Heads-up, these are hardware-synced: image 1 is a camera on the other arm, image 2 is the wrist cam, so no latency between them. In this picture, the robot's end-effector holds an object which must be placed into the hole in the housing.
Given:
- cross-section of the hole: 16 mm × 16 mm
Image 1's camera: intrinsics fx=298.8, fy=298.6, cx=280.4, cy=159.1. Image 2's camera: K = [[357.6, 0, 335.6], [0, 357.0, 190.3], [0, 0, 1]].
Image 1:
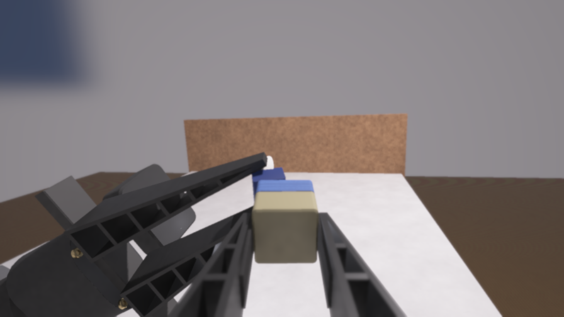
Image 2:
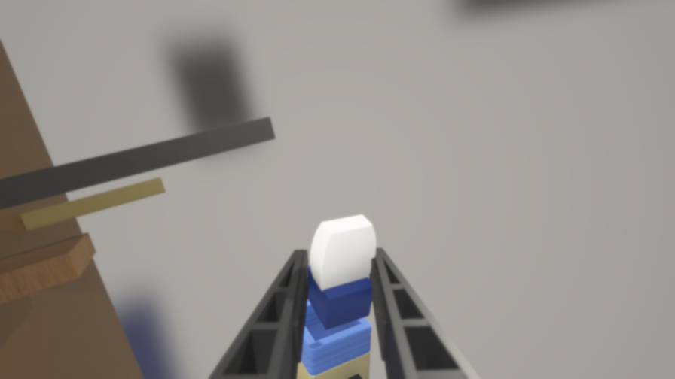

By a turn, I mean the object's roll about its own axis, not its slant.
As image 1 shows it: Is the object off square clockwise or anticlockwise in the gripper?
Clockwise
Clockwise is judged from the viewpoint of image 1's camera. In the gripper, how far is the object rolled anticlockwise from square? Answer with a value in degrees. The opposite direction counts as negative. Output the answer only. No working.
-26
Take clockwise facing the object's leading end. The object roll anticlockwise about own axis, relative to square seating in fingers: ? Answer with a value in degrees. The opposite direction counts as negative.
-26
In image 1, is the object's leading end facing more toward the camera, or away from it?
Toward
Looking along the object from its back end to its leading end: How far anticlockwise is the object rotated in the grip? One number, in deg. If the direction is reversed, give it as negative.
+26
